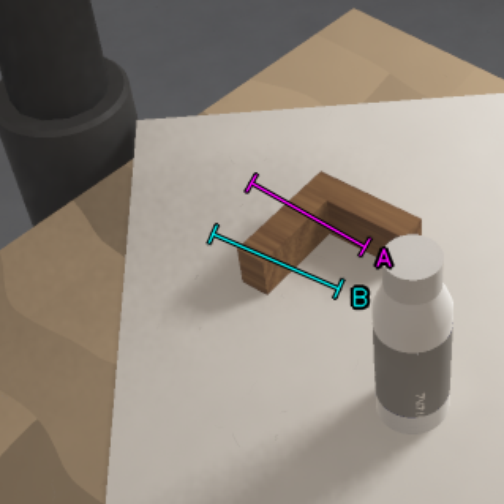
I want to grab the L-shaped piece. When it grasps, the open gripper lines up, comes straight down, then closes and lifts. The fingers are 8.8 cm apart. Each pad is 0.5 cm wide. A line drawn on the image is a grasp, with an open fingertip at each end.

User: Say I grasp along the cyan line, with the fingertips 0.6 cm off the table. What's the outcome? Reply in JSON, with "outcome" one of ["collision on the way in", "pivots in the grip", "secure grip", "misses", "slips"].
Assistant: {"outcome": "secure grip"}
